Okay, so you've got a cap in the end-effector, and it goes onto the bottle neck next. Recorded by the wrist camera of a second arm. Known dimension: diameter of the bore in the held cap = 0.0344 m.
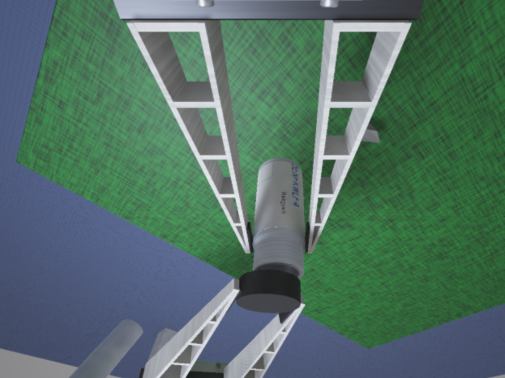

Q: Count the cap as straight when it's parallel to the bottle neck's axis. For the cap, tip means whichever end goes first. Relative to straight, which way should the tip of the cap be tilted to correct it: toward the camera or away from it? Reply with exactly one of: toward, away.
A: away
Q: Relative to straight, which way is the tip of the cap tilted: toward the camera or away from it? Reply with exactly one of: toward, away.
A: toward
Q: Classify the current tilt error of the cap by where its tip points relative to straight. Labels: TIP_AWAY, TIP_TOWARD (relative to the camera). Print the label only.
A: TIP_TOWARD
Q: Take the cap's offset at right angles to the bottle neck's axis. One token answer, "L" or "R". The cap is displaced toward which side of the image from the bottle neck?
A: L
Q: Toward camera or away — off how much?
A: 4.8 mm toward the camera.
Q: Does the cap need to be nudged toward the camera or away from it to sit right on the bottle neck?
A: Away from it
